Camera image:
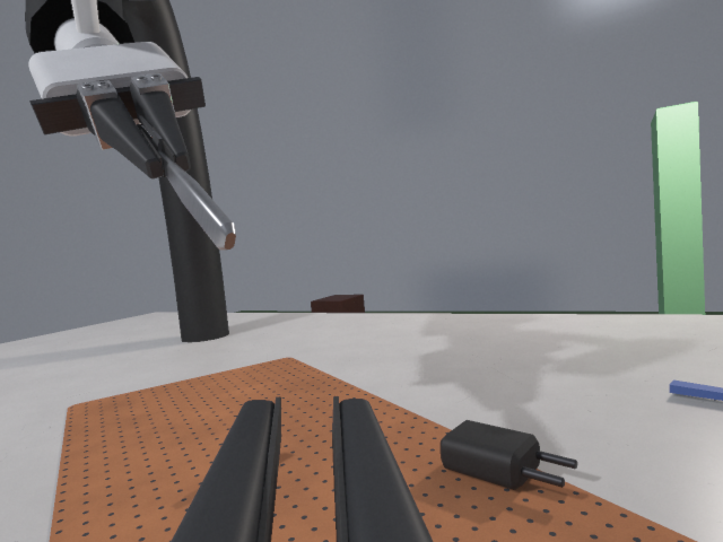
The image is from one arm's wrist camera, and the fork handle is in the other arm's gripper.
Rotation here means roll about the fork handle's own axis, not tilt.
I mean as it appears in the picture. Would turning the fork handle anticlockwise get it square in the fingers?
Yes
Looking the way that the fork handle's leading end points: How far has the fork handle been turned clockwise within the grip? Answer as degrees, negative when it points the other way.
-18
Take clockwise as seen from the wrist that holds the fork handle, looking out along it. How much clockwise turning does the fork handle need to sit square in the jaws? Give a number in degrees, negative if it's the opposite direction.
+18
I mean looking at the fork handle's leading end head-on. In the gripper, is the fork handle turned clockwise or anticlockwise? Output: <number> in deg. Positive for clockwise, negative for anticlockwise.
+18
